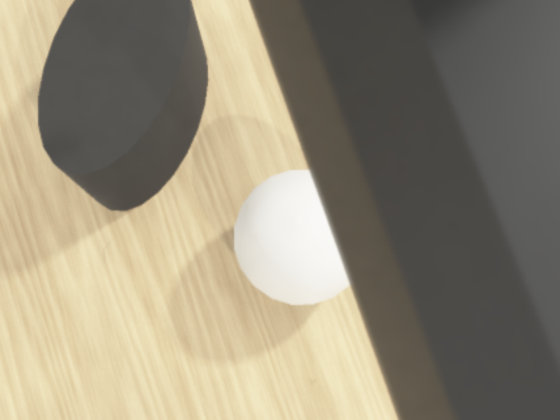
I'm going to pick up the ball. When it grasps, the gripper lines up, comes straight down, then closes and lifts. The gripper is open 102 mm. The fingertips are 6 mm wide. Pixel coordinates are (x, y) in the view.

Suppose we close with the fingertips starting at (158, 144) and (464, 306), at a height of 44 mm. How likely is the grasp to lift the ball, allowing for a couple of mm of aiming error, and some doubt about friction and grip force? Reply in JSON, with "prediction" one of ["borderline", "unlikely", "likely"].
{"prediction": "unlikely"}
